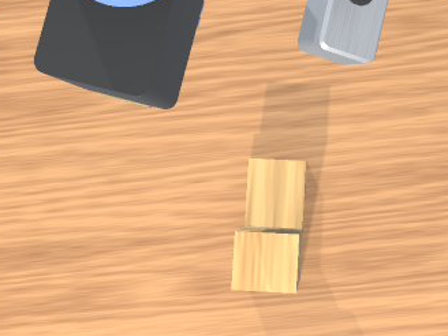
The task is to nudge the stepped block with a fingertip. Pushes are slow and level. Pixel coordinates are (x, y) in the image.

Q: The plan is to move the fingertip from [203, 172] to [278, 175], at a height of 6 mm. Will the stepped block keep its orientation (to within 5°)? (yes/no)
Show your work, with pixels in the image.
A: In the image, it goes mostly right.
The center of mass is at [270, 244]. Projected to the push's height, it's at [273, 241].
The push's line passes above the center of mass.
Pushing right, above the center of mass, turns it clockwise.
Answer: no
